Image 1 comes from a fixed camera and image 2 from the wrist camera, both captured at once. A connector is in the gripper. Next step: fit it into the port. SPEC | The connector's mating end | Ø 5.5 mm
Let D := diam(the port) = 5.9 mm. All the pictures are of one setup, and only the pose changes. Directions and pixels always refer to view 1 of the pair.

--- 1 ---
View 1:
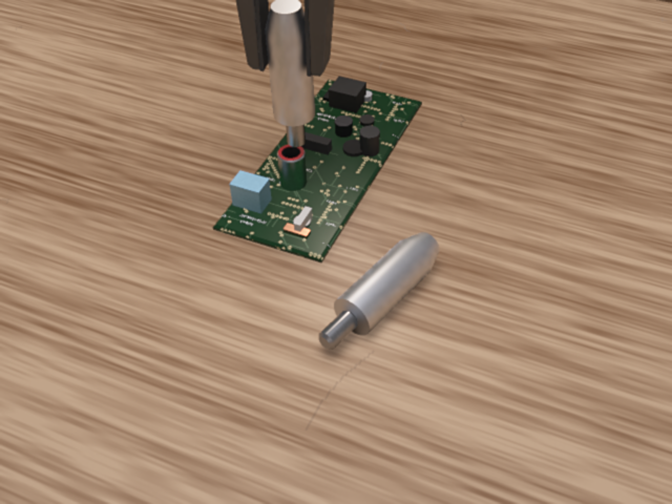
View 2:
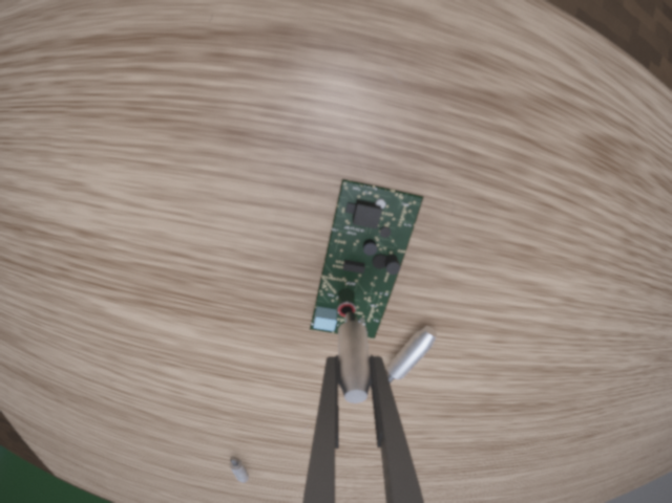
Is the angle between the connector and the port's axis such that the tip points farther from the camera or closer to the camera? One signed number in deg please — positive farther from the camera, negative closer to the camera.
0
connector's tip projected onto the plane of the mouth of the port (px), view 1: (297, 153)
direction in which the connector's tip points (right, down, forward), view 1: [0.03, 0.69, 0.72]

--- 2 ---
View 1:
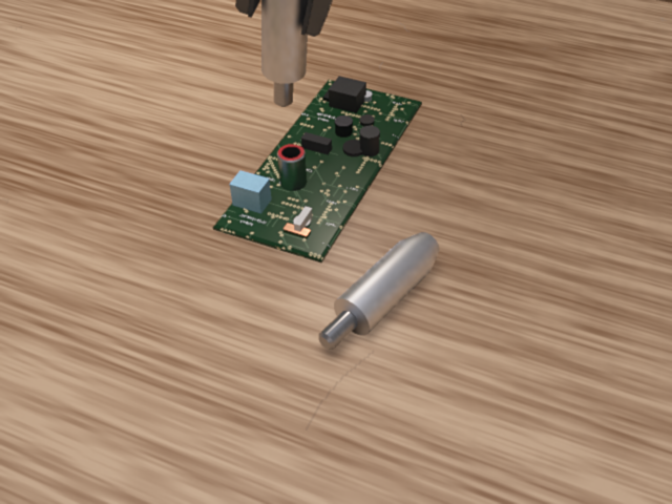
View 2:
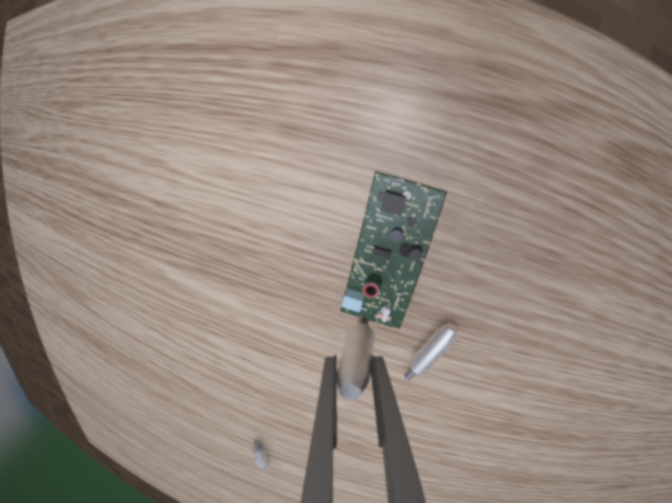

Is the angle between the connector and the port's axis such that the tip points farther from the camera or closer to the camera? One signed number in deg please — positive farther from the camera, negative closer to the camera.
2
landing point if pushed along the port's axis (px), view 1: (288, 160)
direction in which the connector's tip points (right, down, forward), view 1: [-0.06, 0.68, 0.73]

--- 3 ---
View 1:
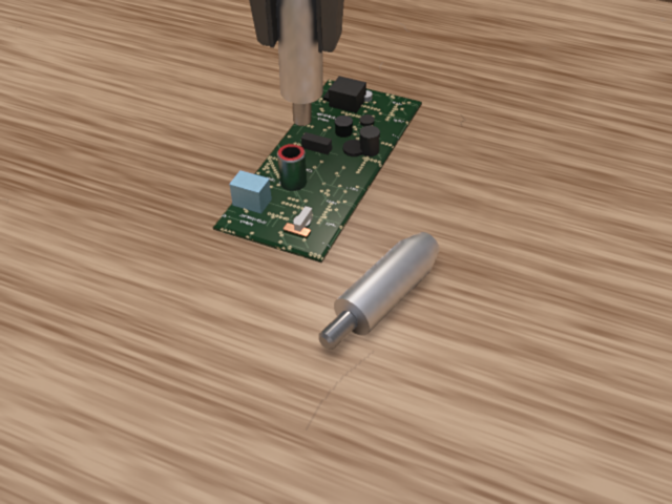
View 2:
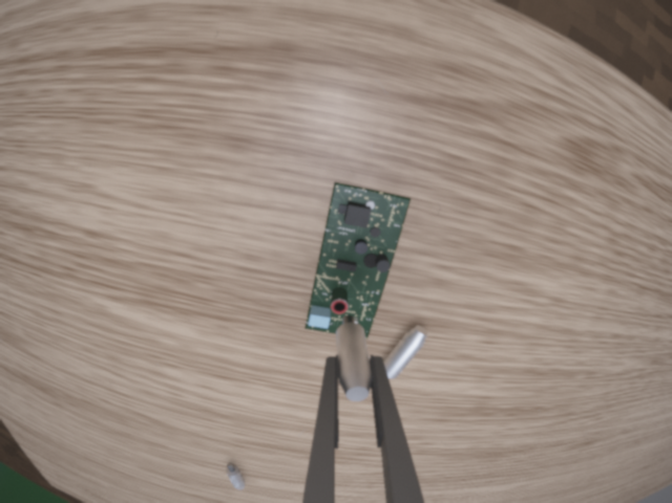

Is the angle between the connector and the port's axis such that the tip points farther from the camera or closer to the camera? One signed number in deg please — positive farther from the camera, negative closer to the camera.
1
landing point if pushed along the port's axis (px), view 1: (304, 151)
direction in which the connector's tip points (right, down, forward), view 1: [-0.01, 0.69, 0.72]
